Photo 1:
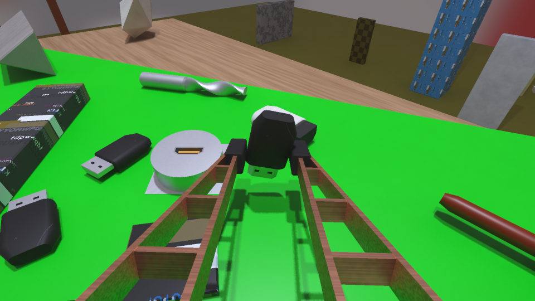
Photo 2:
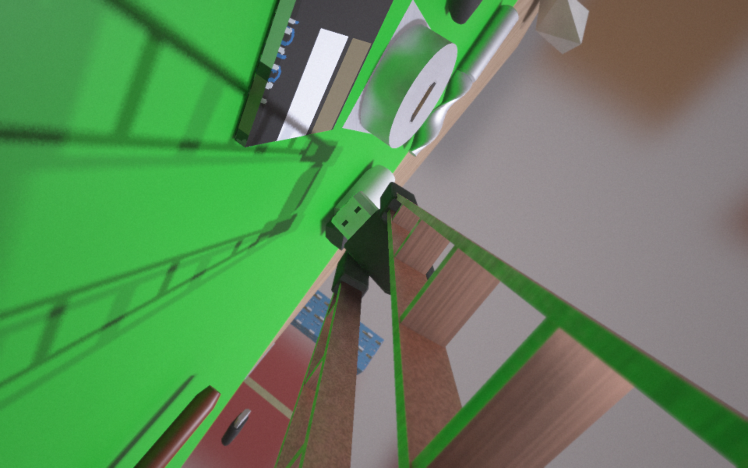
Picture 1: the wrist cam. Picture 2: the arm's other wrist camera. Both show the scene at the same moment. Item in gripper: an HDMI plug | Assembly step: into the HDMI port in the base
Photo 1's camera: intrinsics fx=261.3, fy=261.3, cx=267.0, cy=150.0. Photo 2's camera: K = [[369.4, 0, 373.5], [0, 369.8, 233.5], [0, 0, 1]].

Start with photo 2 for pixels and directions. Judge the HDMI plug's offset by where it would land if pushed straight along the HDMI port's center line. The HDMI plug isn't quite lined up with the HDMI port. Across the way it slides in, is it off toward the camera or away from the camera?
toward

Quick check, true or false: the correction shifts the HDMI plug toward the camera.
False

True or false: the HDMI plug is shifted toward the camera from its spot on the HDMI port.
True

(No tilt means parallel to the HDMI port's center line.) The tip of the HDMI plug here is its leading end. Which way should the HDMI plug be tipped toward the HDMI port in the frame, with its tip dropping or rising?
dropping

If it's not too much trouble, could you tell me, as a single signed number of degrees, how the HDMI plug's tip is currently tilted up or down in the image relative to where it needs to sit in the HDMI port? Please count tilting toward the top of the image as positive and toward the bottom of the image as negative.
+10°

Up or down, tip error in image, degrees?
Up 10°

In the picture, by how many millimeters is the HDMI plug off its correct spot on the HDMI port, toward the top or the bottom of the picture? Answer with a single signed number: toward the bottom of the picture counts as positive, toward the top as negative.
+41 mm
